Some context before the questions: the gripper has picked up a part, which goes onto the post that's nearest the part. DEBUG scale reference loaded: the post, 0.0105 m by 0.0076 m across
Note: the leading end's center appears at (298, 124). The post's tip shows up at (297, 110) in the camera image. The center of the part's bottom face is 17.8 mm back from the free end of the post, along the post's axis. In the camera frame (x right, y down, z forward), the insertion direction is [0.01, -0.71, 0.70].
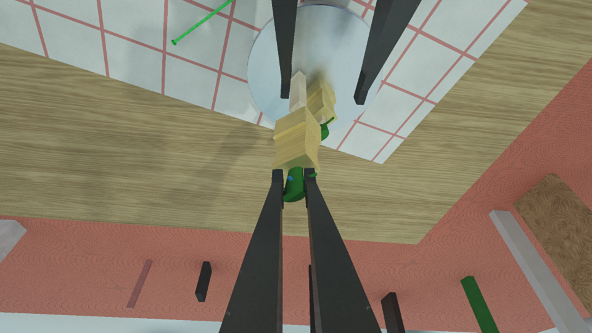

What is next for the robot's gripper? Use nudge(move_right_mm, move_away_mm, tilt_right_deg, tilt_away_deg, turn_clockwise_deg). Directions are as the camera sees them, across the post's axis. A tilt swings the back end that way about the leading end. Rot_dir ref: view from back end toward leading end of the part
nudge(-0.4, 1.6, 2, -1, -15)
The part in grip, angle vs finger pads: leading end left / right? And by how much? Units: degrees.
Right, 4°
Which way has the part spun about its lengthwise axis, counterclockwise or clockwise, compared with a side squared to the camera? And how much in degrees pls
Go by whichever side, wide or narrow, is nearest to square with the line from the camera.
Counterclockwise, 35°
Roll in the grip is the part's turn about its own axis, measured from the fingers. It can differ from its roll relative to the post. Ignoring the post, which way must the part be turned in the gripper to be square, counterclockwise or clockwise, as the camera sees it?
It must be turned clockwise in the gripper.
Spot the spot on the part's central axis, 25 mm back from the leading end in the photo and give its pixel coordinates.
(296, 151)
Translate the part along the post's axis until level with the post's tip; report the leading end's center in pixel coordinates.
(298, 108)
